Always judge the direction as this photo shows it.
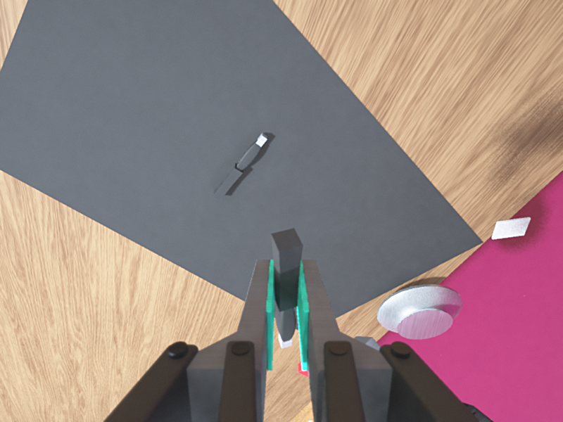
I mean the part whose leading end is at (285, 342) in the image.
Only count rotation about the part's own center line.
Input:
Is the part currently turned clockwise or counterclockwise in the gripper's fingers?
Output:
Counterclockwise
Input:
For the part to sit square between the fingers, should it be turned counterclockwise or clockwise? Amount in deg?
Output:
19° clockwise
